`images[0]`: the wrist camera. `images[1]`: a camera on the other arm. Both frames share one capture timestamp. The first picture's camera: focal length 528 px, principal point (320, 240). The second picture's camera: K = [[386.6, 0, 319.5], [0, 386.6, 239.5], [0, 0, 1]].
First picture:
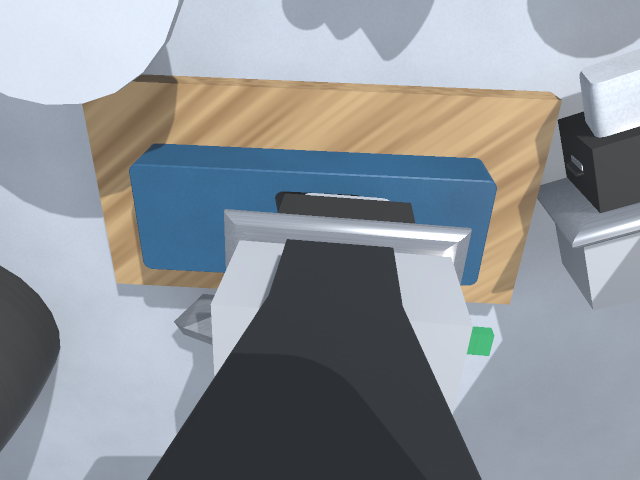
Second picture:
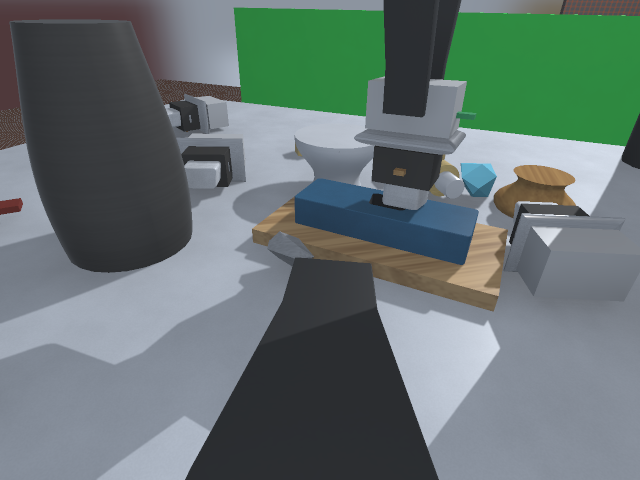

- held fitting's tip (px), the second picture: (402, 202)
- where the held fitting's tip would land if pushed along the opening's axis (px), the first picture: (345, 218)
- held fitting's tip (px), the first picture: (345, 220)
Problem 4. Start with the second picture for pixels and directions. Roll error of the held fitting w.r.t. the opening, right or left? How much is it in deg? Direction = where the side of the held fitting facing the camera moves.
1° left
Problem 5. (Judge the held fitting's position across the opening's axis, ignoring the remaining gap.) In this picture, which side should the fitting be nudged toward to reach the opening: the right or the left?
It should be nudged toward the left.
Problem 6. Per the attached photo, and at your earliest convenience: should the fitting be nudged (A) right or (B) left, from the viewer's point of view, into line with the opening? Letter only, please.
B
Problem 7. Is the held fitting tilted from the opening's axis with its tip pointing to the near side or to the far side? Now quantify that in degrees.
3° to the near side
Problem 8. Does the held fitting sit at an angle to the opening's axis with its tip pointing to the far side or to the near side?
near side
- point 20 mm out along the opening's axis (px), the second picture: (393, 173)
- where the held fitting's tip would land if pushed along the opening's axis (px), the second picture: (402, 204)
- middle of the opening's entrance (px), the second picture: (389, 201)
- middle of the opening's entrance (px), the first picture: (318, 219)
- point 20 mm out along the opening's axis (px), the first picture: (315, 250)
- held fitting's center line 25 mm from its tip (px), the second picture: (407, 165)
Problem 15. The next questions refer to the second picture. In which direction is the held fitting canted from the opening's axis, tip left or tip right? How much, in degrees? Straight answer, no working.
1° right
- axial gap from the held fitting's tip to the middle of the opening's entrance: 1 mm
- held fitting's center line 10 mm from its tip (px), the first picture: (344, 233)
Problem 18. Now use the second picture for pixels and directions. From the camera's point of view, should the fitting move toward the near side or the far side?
Toward the far side.
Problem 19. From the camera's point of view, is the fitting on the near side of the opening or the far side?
The near side.
